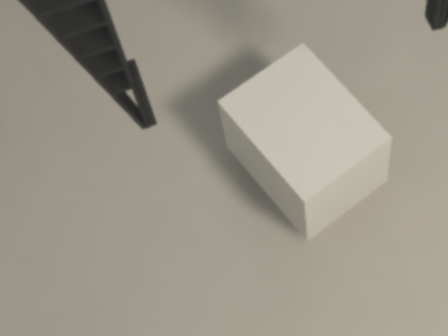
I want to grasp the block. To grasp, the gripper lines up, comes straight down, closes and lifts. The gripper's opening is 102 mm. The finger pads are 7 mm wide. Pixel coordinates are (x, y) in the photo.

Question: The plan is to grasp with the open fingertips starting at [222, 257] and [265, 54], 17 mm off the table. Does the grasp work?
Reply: No.
